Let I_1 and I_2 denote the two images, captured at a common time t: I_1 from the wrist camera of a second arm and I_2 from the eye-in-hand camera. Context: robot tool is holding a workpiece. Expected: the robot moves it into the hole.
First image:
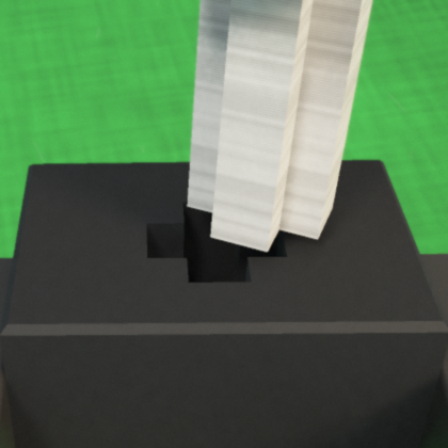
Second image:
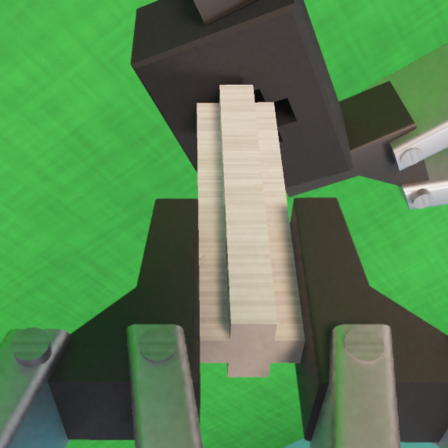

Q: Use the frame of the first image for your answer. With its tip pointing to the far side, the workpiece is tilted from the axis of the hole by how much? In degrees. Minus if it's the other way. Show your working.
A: If it were straight, the workpiece would be seen about 56° from end-on
It's seen about 55° from end-on
Its rear end leans 56 - 55 = 1° to the near side, so its tip points to the far side
Answer: 1

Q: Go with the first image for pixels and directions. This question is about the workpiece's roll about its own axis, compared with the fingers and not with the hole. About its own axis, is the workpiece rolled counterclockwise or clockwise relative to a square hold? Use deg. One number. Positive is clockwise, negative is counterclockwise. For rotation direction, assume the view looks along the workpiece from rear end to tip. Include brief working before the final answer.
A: Across its tip, its midline runs from (197, 191) to (325, 223)
Square in the fingers, that would run from (197, 191) to (325, 223)
So it's rolled about 0°
Answer: 0

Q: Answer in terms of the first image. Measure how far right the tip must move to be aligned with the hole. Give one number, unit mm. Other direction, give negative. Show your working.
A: Tip at (259, 207), hole at (215, 239)
Gap along the axis ≈ 2.2 mm
Pushed straight in, it lands at (258, 224)
Its miss has a component of 41.7 px right
Scale that way ≈ 9.59 px/mm
Offset = 41.7 / 9.59 = 4.3 mm
Answer: -4.3

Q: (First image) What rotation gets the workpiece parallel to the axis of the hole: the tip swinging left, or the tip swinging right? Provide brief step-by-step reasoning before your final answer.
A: Tip at (259, 207)
20 mm back along its center line: (283, 24)
If it were straight, that would be at (276, 22)
The difference has a component of 6.3 px right
At about 11.23 px/mm, that's 6.3 / 11.23 = 0.6 mm
Its rear end leans asin(0.6 / 20) = 2° that way, so its tip points left
Answer: Right

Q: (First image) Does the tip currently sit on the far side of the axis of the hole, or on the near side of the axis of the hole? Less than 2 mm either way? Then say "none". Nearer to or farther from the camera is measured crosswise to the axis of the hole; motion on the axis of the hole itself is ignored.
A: Far side

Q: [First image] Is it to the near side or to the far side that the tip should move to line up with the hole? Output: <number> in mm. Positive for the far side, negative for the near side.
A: -3.3

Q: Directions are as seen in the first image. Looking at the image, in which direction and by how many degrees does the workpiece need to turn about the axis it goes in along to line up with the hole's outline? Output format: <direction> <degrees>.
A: counterclockwise 23

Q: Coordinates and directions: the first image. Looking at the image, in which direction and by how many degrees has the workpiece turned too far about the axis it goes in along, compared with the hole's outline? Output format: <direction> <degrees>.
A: clockwise 23
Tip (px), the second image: (234, 115)
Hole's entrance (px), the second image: (256, 120)
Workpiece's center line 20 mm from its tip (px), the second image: (239, 193)
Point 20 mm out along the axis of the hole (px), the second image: (262, 199)
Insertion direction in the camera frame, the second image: [0.03, -0.77, 0.63]
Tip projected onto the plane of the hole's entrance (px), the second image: (234, 107)

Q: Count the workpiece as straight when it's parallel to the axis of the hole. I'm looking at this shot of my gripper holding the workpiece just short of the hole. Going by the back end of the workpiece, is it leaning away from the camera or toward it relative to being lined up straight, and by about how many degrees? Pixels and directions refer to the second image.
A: Toward the camera, 2°

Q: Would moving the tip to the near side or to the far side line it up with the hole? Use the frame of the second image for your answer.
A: Far side

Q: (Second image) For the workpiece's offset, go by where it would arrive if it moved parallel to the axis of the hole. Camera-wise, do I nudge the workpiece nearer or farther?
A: farther
